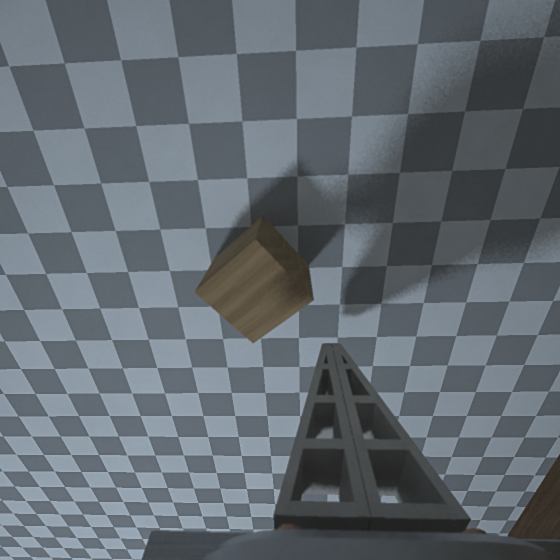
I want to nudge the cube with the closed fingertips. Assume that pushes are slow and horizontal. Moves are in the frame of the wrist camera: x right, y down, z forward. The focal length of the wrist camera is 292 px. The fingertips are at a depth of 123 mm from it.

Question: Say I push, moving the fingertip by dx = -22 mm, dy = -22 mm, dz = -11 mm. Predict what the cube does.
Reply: It slides along with almost no turn.

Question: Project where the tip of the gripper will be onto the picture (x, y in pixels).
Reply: (276, 306)

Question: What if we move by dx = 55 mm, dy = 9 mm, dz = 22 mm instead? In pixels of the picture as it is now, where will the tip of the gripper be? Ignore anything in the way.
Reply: (433, 361)

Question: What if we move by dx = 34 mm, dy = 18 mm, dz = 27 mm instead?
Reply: (387, 377)

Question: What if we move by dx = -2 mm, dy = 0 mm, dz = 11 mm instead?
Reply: (321, 350)

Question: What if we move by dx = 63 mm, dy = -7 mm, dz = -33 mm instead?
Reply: (552, 359)

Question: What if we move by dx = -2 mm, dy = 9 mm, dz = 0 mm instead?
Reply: (326, 377)

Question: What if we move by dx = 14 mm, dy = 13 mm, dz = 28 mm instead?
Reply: (348, 368)
